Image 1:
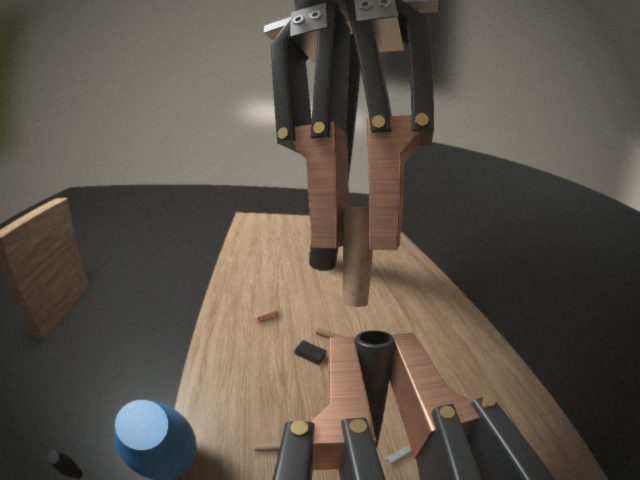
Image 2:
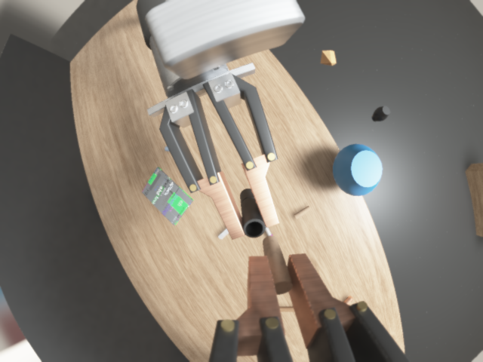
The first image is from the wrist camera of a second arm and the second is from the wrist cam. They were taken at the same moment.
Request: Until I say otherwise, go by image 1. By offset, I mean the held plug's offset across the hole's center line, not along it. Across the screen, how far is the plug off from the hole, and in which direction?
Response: 8 mm to the left
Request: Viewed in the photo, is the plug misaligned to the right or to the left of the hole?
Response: Left
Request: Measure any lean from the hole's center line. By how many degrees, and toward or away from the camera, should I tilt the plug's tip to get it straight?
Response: 7 degrees, away from the camera.
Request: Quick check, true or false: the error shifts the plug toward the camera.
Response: False
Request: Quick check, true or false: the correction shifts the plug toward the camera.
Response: True
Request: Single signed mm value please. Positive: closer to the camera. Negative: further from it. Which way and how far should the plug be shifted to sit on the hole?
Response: 4
